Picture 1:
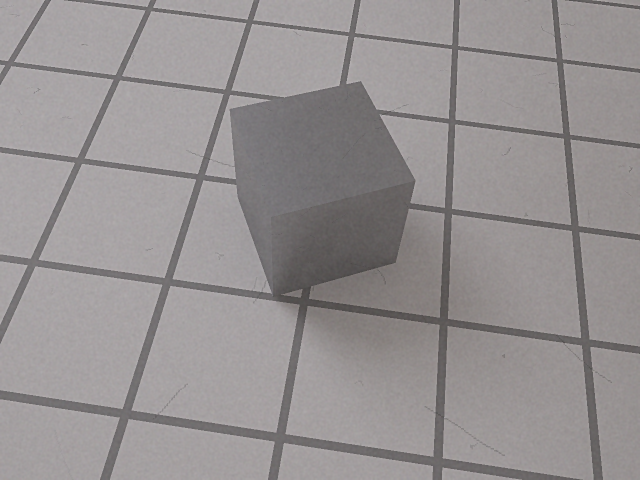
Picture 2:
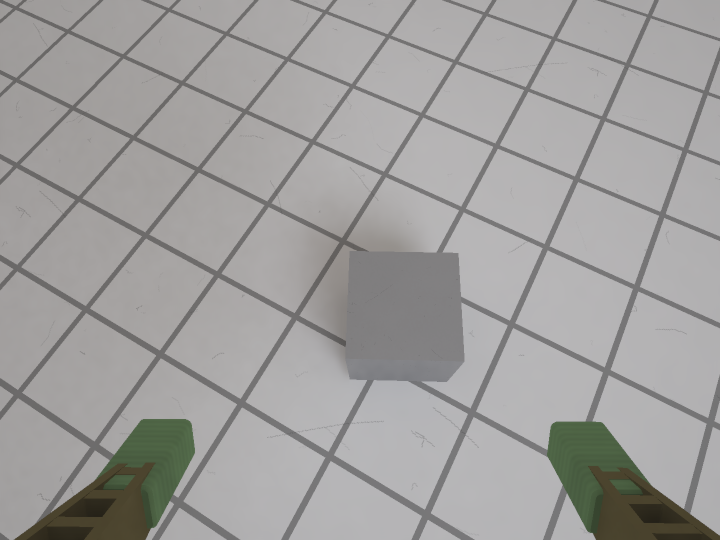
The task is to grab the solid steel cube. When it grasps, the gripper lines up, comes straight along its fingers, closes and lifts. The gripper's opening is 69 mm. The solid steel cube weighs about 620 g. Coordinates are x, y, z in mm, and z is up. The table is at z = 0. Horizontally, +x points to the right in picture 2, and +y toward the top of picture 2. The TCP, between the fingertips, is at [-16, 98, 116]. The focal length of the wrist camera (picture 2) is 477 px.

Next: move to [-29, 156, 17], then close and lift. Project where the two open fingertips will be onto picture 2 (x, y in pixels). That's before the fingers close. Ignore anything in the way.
[259, 311] and [418, 311]

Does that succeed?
No.

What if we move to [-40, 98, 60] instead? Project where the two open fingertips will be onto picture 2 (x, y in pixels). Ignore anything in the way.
[179, 448] and [406, 450]

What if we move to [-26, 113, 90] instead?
[199, 383] and [466, 384]

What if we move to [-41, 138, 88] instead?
[157, 294] and [400, 294]

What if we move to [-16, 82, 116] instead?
[182, 531] and [561, 535]

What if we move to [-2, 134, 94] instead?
[290, 299] and [549, 300]
